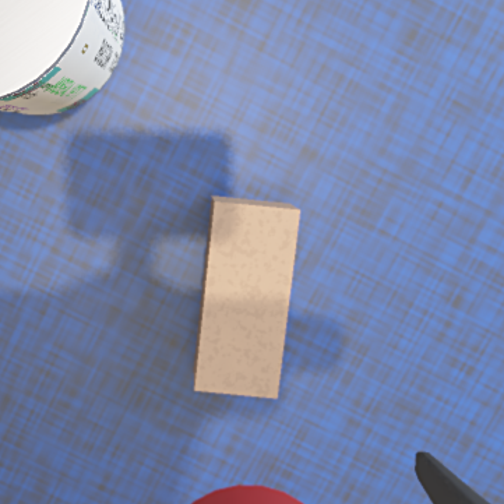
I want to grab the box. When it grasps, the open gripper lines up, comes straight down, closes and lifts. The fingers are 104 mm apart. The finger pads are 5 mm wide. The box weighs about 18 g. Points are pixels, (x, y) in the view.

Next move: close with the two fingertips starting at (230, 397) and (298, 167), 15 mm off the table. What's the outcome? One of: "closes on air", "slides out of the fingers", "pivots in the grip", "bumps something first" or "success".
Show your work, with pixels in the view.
Way in: clear.
The fingers overlap it by 11 mm from their tips.
Width at the pads: 82 mm
Once gripped, the pads press on it about 10° from head-on.
Weight: about 18 g
Center of mass: (243, 294), 7 mm horizontally from the middle of where it's gripped
The pads can hold that.
Answer: success
